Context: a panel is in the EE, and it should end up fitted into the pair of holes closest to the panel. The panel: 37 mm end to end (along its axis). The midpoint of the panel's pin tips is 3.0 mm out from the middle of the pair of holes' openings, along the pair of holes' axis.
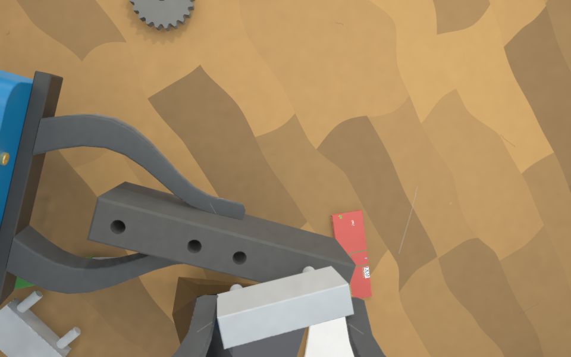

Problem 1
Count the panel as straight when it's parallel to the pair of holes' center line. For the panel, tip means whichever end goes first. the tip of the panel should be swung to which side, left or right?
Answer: right

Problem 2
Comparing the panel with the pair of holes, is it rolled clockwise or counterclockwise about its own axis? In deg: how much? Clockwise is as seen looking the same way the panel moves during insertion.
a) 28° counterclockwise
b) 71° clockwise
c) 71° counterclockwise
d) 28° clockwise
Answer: a

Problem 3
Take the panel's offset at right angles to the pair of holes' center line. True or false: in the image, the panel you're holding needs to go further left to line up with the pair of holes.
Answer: False

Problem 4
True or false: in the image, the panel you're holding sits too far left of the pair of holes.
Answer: True

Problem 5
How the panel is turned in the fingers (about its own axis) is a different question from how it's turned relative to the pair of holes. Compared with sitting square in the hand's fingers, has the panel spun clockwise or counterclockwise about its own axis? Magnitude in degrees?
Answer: Counterclockwise, 12°

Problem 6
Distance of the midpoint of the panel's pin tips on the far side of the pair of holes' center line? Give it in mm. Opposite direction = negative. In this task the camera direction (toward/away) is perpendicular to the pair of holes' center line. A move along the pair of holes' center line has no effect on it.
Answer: 5.0

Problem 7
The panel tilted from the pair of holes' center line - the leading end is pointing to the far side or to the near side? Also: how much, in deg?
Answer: Far side, 4°

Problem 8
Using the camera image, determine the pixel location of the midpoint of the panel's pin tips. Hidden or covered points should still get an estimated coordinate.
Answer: (272, 281)

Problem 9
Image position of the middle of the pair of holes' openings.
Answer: (274, 267)

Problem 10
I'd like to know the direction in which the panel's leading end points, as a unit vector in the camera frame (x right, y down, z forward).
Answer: [-0.17, -0.07, 0.98]

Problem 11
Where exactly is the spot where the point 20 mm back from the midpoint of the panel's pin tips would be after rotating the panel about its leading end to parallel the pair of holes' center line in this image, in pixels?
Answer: (277, 302)

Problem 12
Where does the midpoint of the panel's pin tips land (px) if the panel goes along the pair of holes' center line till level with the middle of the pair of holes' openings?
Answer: (272, 278)
